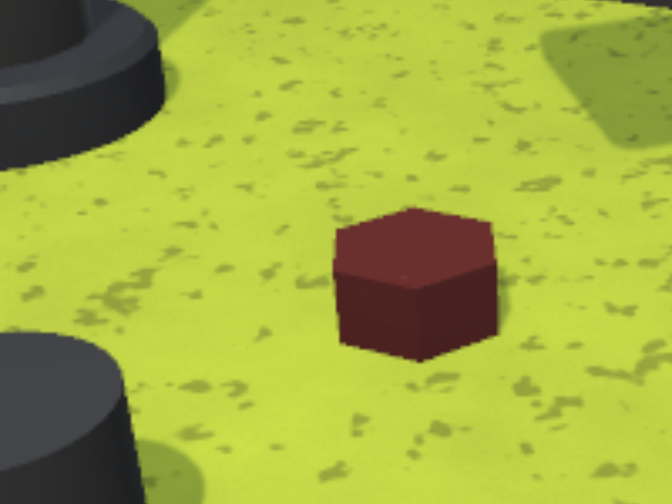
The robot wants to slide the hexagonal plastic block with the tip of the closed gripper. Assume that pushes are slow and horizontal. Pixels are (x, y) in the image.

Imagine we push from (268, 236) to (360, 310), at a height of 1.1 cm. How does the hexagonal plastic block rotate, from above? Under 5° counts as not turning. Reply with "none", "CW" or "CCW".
CCW
